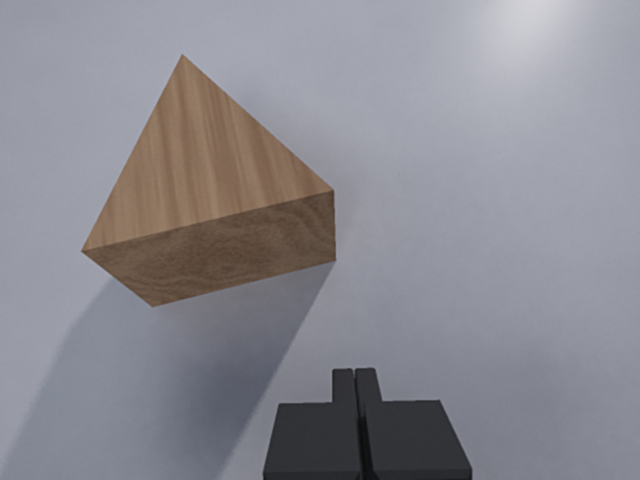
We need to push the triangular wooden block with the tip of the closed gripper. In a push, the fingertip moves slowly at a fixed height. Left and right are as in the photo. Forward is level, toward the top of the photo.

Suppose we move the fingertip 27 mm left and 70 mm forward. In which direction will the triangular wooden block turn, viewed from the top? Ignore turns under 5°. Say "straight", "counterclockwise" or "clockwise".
counterclockwise

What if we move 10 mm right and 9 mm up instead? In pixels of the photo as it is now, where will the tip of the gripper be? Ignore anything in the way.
(394, 402)
